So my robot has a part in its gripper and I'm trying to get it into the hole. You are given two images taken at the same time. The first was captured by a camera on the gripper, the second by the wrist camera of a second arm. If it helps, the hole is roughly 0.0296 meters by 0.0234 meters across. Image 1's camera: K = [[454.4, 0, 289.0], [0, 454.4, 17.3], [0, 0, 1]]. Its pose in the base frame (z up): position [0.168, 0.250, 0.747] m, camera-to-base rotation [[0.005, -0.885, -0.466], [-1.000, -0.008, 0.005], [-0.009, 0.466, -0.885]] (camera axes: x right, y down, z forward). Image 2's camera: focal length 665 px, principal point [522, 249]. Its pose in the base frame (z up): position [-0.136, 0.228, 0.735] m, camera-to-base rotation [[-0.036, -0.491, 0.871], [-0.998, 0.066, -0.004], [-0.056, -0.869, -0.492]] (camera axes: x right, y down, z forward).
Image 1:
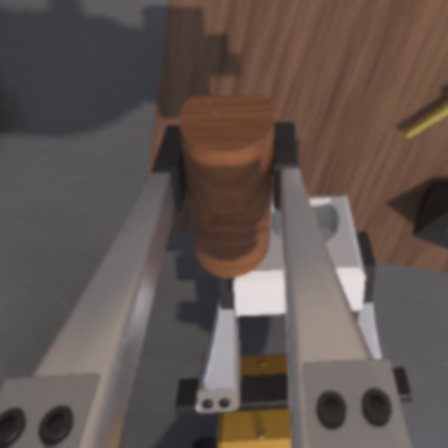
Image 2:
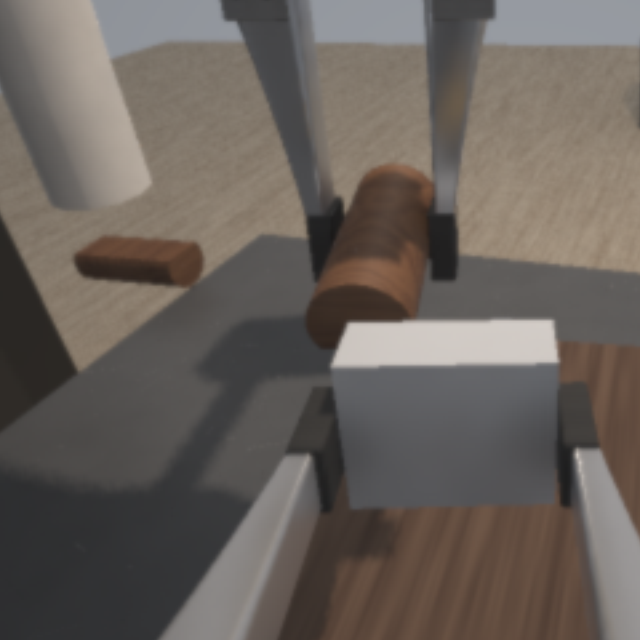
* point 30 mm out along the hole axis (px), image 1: [305, 160]
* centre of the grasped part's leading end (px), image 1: [232, 239]
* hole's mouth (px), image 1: [304, 216]
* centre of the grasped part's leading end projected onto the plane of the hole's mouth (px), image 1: [233, 258]
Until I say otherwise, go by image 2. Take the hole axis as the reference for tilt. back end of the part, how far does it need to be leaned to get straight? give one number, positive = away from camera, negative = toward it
+11°
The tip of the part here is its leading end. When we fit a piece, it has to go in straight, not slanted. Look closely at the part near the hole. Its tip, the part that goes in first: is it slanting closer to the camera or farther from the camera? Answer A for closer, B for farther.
B
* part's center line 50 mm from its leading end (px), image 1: [228, 151]
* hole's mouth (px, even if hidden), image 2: [471, 408]
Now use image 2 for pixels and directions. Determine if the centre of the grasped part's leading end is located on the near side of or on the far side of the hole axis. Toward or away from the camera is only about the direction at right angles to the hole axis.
near side
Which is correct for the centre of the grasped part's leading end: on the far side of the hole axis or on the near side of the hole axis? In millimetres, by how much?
near side, 12.5 mm
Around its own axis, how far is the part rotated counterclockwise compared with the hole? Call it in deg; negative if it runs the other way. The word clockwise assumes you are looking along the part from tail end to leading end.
0
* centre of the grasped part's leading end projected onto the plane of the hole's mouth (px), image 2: [351, 347]
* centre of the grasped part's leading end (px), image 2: [359, 326]
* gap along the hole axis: 10.0 mm
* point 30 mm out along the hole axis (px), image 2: [475, 348]
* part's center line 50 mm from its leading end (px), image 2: [390, 226]
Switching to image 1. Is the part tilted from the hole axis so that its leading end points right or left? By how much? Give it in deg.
left, 2°
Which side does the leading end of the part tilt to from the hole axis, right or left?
left
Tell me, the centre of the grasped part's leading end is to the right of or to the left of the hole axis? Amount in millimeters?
left, 29.6 mm
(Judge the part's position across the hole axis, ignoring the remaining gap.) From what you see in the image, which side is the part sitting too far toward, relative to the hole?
The left
